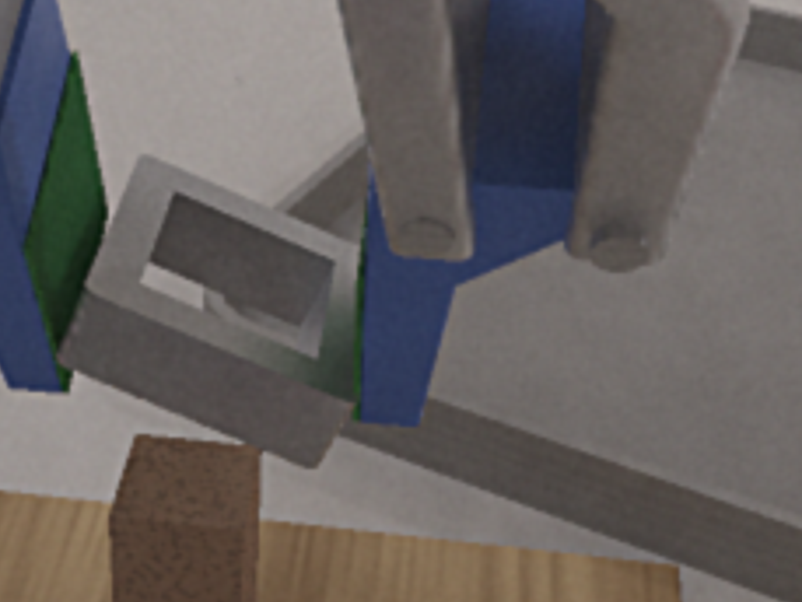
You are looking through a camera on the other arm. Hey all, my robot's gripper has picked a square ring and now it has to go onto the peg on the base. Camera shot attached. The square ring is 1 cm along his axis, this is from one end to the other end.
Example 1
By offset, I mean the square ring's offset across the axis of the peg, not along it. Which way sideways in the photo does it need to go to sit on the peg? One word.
left
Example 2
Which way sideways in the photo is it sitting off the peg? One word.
right
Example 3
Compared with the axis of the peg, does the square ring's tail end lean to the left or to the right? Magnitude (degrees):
Right, 21.2°
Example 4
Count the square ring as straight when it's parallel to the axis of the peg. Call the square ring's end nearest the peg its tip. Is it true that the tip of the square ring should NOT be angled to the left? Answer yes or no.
yes
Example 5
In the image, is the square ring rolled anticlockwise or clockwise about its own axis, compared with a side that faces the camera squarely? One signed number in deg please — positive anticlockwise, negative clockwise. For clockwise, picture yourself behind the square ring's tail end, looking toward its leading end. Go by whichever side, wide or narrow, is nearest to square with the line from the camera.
+5.6
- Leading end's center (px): (208, 341)
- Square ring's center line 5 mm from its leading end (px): (226, 305)
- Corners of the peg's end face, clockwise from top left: (135, 433), (262, 446), (243, 530), (108, 515)
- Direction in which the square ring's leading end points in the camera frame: [-0.36, 0.67, 0.65]
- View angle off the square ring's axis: 55.9°
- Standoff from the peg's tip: 19.3 mm
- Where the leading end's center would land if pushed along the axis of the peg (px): (208, 481)
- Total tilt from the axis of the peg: 21.4°
